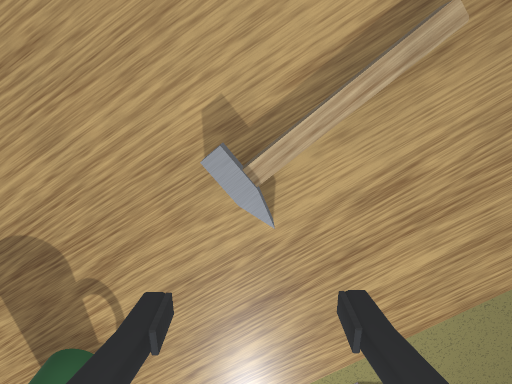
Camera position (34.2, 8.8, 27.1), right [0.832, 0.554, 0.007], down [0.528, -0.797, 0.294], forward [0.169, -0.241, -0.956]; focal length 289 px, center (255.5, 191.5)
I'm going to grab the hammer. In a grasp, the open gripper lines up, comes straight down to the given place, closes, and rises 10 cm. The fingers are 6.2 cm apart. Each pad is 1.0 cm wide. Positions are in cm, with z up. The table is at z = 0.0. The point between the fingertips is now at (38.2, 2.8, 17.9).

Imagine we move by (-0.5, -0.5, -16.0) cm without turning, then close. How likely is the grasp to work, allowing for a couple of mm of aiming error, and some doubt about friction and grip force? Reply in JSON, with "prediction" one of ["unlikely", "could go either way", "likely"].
{"prediction": "could go either way"}

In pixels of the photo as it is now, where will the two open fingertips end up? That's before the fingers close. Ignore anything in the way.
(212, 188) and (280, 187)

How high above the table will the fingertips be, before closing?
1.9 cm
